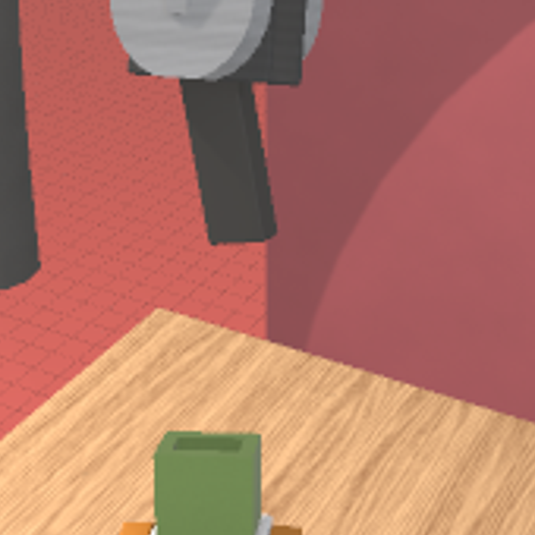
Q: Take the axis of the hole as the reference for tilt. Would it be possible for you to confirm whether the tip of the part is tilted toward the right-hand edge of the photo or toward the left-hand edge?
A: It is tilted toward the right-hand edge.
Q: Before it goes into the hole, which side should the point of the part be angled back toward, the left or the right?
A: It should be angled back toward the left.
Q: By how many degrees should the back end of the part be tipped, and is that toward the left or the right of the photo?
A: 9.2°, toward the right.
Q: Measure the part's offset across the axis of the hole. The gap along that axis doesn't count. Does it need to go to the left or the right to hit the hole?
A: left
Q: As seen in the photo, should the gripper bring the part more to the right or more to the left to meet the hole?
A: It should bring it more to the left.
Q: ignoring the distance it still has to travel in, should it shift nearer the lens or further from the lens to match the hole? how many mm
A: nearer the lens, 6.6 mm
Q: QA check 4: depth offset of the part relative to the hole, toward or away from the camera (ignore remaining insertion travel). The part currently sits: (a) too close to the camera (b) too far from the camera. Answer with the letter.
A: b
